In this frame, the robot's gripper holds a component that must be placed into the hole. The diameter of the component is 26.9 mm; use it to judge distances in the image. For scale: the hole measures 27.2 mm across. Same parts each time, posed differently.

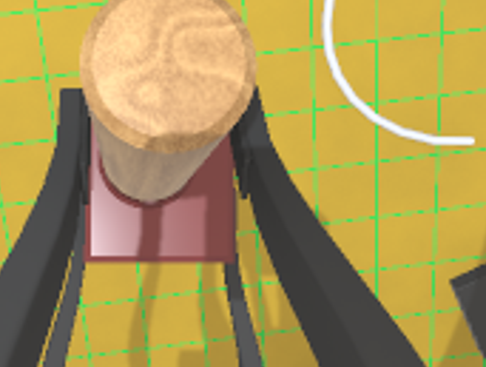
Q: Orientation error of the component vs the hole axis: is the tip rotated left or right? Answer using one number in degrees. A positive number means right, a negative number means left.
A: 0

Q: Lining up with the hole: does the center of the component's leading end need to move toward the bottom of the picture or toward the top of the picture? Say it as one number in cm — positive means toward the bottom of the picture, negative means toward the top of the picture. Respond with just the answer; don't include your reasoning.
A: 0.00

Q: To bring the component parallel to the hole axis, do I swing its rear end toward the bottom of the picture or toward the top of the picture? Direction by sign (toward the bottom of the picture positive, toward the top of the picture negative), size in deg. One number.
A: 0
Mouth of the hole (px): (147,159)
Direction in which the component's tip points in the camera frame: [-0.06, 0.14, 0.99]

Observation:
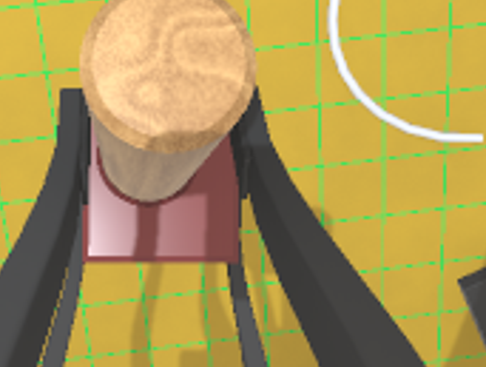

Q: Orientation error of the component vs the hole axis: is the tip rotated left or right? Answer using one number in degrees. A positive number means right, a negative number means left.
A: 0

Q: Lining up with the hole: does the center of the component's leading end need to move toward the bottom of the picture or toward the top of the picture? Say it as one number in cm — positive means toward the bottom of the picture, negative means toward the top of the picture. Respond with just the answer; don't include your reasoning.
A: 0.00

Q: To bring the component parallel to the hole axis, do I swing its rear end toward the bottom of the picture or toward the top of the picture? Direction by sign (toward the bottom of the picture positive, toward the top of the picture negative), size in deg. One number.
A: 0
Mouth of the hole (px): (148,155)
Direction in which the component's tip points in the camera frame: [-0.06, 0.14, 0.99]

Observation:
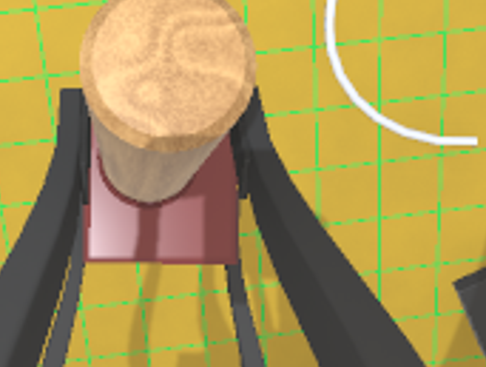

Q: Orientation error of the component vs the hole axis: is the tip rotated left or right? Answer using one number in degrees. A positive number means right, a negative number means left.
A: 0

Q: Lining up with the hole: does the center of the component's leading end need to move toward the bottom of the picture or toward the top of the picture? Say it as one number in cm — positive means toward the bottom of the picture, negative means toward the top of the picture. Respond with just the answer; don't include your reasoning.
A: 0.00

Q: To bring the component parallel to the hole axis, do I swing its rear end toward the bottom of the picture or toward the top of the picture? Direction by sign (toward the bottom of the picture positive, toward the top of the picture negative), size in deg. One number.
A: 0
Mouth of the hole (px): (148,157)
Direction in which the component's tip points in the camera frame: [-0.06, 0.14, 0.99]
